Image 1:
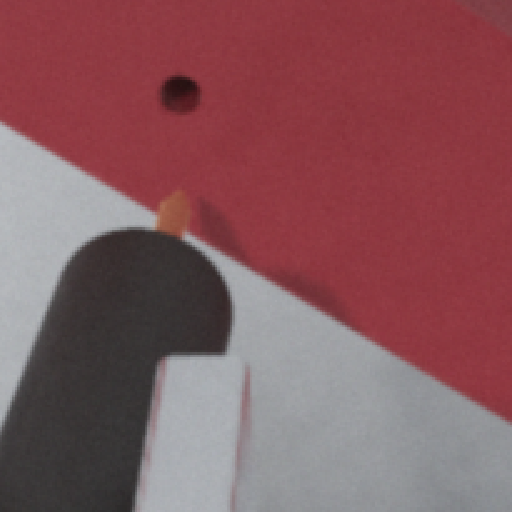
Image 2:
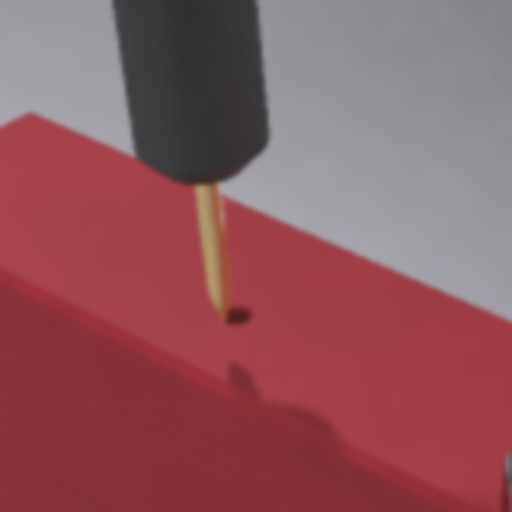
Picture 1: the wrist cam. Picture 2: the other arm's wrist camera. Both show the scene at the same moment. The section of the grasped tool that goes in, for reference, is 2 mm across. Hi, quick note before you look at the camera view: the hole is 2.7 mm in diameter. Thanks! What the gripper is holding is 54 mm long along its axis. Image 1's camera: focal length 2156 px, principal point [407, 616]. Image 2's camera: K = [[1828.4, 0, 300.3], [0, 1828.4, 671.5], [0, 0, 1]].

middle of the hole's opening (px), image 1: [180, 96]
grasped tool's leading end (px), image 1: [181, 191]
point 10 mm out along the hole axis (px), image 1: [167, 162]
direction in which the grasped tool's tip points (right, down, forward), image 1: [0.05, -0.59, 0.81]
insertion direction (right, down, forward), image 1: [0.00, -0.60, 0.80]
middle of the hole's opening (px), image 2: [236, 314]
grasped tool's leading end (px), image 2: [223, 321]
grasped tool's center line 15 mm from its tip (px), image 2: [203, 156]
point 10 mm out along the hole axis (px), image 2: [230, 211]
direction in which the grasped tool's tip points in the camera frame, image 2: [0.08, 0.73, 0.68]
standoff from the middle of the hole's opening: 2.8 mm
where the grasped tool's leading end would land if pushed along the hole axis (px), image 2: [225, 349]
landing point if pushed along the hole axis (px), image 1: [184, 173]
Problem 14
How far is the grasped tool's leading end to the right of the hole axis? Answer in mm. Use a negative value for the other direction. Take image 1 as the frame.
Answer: 1.2
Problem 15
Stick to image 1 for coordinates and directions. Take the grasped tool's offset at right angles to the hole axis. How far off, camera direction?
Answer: 5.3 mm too far from the camera.
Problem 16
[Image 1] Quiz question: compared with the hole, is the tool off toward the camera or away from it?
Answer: Away from it
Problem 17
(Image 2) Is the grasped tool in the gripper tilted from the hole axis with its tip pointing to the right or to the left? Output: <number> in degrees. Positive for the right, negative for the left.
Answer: 3
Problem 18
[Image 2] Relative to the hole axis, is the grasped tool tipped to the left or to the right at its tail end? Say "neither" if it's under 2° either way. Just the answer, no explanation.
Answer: left
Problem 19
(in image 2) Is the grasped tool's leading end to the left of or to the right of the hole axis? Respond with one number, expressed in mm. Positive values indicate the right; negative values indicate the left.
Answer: -1.1
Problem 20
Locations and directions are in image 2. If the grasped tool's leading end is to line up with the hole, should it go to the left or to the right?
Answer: right
